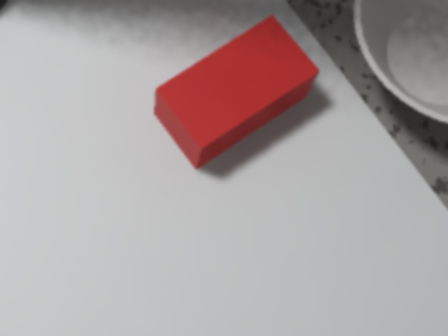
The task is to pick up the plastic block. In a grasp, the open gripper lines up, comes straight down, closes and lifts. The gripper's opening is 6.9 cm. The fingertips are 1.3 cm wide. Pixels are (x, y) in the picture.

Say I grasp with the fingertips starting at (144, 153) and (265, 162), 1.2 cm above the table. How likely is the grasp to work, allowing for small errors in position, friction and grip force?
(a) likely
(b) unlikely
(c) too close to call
b
